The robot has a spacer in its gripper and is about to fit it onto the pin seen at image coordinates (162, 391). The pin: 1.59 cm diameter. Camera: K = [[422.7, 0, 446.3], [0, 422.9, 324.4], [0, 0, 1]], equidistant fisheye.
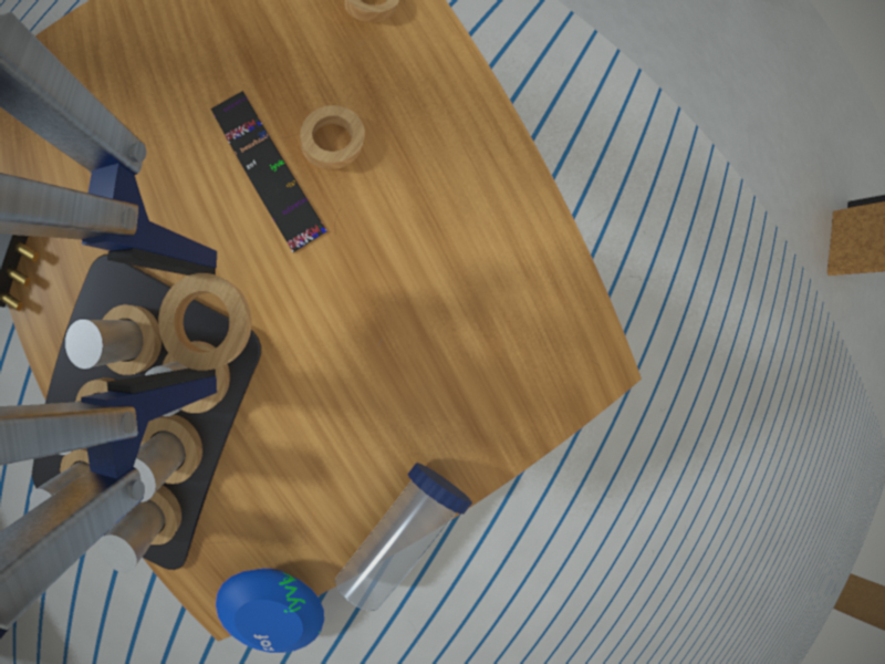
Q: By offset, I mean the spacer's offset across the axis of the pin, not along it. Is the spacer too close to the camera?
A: Yes.

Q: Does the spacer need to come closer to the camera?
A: No.

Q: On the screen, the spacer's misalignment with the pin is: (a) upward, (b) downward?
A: (a) upward

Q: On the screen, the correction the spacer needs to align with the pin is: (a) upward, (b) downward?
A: (b) downward

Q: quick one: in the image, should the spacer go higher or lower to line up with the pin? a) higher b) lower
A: b
